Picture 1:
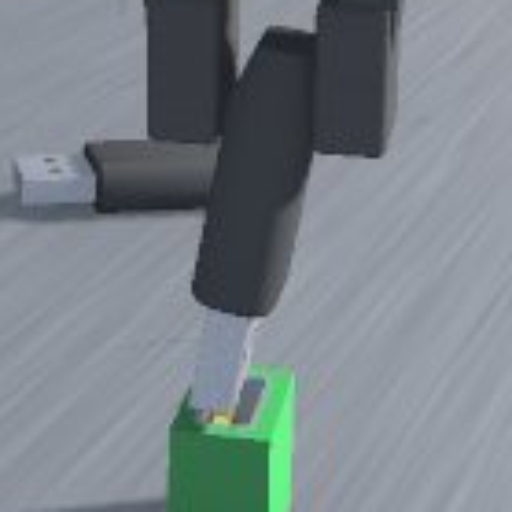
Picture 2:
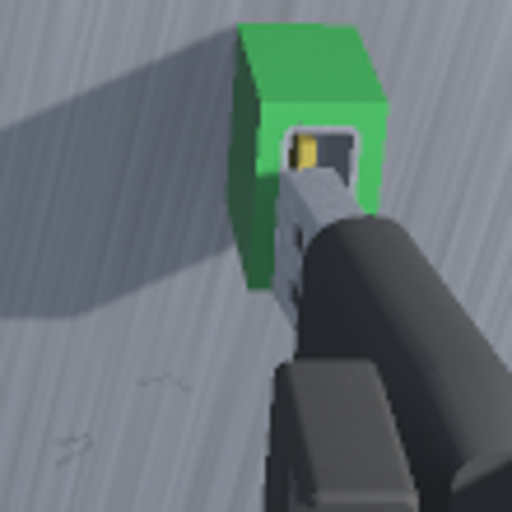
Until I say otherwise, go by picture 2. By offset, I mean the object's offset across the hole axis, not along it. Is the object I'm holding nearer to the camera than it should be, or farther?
It's farther than it should be.
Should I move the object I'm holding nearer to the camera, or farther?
I should move it nearer.
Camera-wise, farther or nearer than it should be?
Farther
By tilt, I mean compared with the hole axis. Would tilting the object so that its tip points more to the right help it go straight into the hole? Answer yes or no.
yes
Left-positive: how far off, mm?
2.0 mm
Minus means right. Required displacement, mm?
-2.0 mm
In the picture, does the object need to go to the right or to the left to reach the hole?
It needs to go to the right.
